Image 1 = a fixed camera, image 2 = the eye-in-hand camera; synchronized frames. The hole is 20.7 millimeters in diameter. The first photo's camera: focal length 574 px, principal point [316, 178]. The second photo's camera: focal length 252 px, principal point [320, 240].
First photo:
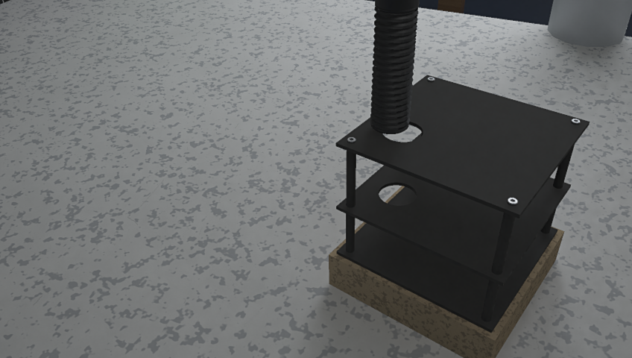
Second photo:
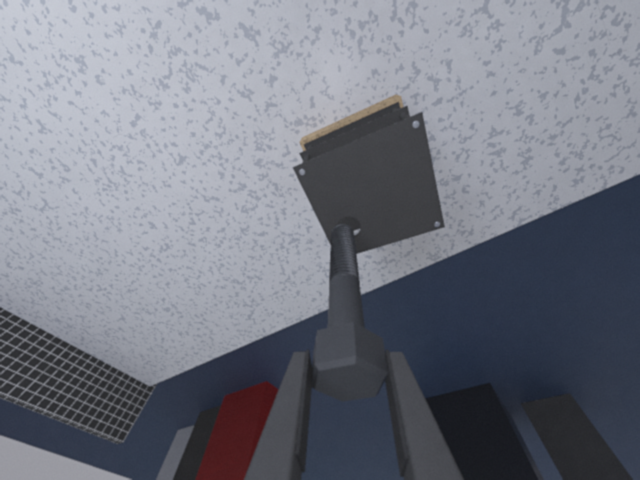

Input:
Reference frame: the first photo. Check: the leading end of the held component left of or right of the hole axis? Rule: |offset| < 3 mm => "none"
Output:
Left
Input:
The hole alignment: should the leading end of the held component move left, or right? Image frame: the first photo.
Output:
Right
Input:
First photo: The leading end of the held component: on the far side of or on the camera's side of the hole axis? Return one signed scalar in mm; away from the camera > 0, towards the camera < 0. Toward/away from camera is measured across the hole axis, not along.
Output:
+1.1
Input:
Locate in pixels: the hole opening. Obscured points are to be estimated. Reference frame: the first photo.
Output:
[402, 130]
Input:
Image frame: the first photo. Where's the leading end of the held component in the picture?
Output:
[389, 124]
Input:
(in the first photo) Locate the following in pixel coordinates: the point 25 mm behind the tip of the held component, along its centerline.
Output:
[392, 79]
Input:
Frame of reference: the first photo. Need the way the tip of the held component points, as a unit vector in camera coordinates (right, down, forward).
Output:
[0.03, 0.81, 0.59]
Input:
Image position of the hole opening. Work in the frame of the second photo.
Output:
[348, 227]
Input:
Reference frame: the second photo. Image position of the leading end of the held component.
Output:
[342, 233]
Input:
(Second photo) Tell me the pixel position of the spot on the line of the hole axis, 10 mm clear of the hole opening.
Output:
[348, 234]
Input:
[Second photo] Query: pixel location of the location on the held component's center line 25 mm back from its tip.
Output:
[343, 251]
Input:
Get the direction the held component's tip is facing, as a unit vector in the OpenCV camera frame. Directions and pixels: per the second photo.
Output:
[0.05, -0.55, 0.83]
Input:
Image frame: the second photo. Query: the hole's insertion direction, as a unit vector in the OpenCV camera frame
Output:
[0.05, -0.55, 0.83]
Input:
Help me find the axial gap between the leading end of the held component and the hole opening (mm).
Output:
2.5
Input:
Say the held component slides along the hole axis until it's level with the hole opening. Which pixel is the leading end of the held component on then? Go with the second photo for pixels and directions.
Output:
[342, 232]
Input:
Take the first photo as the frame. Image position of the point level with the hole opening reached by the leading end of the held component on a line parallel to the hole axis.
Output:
[389, 129]
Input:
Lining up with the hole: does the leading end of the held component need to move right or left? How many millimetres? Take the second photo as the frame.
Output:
5.2 mm right
